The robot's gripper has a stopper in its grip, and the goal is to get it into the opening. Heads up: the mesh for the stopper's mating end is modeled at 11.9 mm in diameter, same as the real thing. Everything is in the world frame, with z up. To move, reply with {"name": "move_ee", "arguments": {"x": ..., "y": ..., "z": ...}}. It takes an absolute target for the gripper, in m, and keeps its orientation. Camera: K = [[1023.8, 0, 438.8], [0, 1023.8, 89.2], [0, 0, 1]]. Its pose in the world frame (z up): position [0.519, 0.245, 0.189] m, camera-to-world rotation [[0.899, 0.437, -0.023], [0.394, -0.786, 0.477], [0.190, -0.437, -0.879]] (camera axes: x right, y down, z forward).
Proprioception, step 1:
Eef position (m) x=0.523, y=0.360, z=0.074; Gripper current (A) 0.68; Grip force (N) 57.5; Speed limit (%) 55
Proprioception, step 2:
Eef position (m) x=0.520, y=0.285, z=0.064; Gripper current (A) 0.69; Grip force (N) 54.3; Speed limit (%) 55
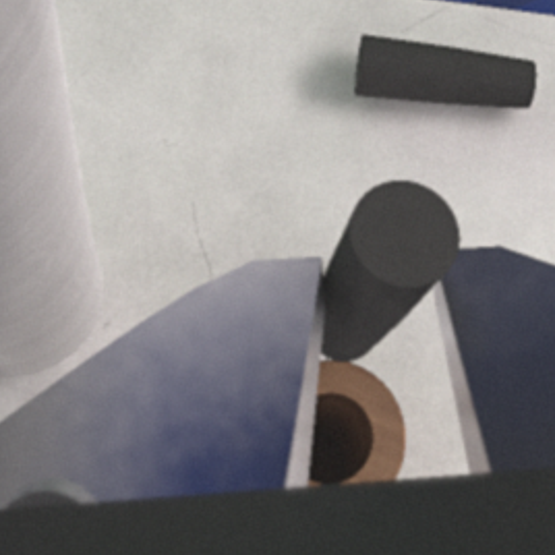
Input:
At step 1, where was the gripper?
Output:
x=0.523, y=0.360, z=0.074
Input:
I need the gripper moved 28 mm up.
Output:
{"name": "move_ee", "arguments": {"x": 0.520, "y": 0.285, "z": 0.092}}
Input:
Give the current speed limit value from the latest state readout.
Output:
55%
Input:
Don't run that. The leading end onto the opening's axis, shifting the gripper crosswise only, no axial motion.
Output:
{"name": "move_ee", "arguments": {"x": 0.525, "y": 0.272, "z": 0.064}}
